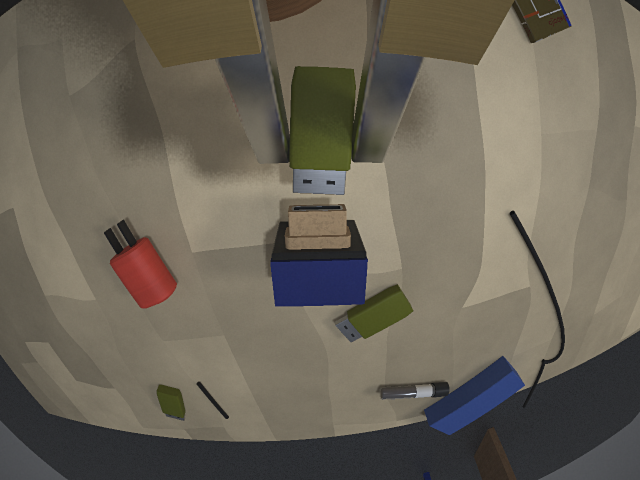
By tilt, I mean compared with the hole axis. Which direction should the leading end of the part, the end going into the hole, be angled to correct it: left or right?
right

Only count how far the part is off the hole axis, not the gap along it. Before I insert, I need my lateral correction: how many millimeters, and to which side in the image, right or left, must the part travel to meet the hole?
1 mm, left

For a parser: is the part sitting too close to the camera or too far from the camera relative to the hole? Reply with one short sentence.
It is too close to the camera.
